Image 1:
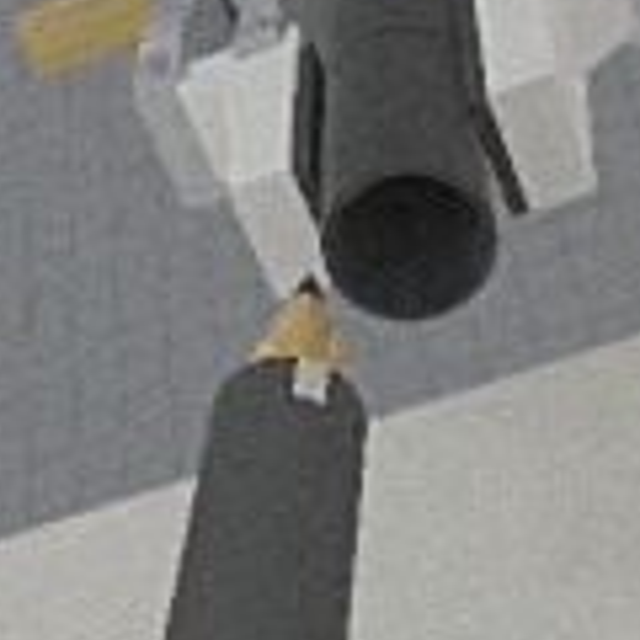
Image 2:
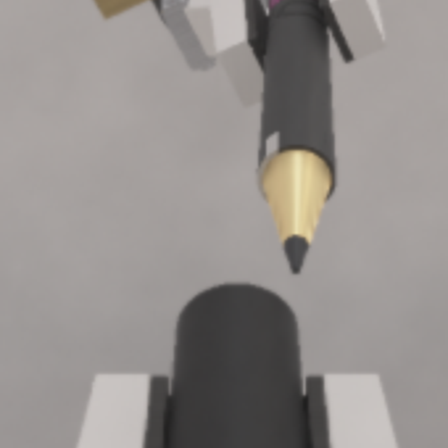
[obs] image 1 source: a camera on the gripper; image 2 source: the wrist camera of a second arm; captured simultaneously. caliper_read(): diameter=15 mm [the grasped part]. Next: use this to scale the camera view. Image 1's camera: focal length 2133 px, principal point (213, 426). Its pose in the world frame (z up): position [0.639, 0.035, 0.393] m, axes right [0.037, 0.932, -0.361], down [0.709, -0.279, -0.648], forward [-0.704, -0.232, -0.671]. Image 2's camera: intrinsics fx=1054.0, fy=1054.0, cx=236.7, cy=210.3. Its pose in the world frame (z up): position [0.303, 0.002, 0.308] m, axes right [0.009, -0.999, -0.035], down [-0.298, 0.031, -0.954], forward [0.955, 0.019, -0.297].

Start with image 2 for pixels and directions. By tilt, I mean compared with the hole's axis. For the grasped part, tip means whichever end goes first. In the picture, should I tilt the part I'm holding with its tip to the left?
No

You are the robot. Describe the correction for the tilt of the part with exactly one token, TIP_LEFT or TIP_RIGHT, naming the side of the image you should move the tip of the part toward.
TIP_RIGHT

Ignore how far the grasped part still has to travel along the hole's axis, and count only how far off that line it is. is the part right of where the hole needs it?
yes

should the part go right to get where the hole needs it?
no

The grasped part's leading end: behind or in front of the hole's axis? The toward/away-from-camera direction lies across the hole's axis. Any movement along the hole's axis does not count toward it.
In front

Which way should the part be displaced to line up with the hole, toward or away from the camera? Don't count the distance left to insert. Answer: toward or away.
away

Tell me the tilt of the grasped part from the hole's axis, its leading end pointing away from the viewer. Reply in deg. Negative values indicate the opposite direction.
1
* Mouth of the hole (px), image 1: (409, 244)
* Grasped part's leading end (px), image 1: (310, 280)
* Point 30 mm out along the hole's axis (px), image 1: (416, 381)
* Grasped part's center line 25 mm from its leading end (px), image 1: (292, 401)
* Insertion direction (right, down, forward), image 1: [0.05, -0.53, 0.85]
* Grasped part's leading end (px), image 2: (295, 270)
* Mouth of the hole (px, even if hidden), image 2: (237, 332)
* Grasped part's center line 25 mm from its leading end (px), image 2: (296, 191)
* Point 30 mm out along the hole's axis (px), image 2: (237, 231)
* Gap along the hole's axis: 10.4 mm
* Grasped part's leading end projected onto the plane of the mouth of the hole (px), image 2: (298, 308)
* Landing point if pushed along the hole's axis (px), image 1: (311, 237)
